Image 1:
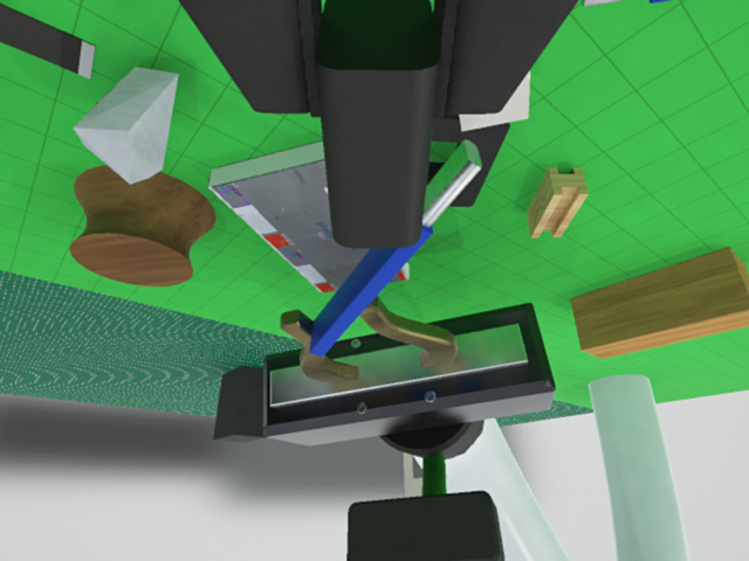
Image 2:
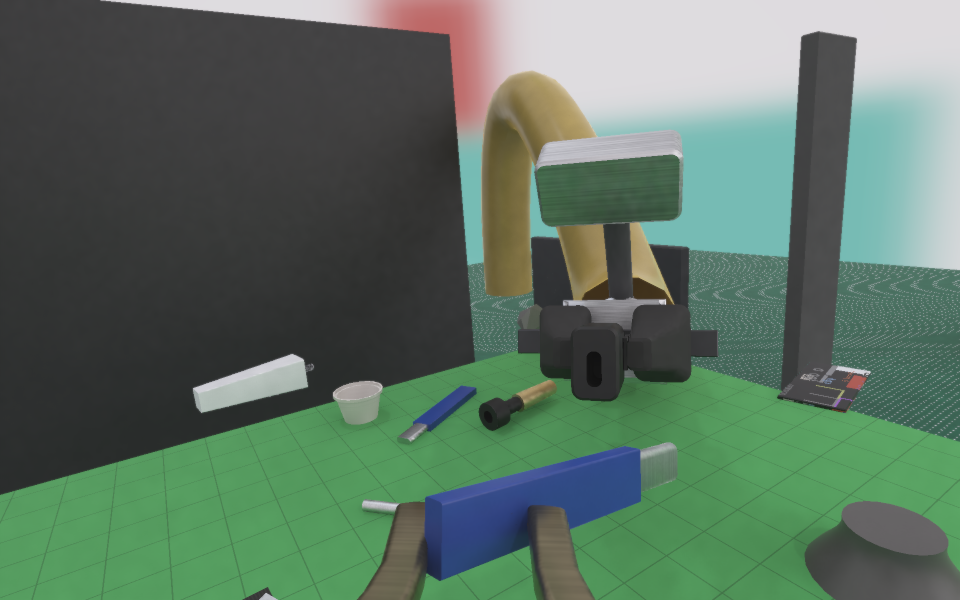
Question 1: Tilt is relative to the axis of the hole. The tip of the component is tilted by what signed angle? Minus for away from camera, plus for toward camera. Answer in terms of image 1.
-7.7°
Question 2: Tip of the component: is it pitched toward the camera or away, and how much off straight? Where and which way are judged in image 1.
Away, 7.7°
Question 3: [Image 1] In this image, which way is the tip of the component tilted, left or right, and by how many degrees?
Right, 29.2 degrees
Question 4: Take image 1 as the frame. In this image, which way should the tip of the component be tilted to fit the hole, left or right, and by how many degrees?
Left, 29.2 degrees
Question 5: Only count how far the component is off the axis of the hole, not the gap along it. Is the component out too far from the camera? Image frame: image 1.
Yes
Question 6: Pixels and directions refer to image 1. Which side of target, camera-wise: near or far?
Far.
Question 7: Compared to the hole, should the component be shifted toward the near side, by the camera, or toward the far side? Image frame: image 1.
Toward the near side, 28.4 mm.
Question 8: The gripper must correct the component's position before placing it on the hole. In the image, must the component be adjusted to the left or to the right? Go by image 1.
To the left
